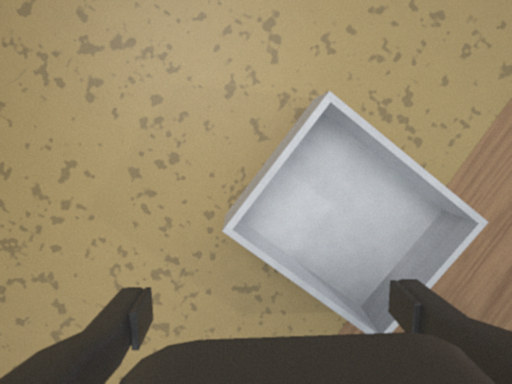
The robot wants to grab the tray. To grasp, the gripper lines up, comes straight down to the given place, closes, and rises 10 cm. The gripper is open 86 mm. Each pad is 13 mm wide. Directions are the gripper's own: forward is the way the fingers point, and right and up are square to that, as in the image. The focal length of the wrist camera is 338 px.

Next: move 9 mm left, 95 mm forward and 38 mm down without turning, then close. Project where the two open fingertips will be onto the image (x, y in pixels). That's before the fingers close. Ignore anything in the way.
[180, 286] and [310, 282]

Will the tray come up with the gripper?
No.

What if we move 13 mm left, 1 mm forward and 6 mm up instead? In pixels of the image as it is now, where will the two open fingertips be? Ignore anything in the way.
[116, 287] and [353, 280]
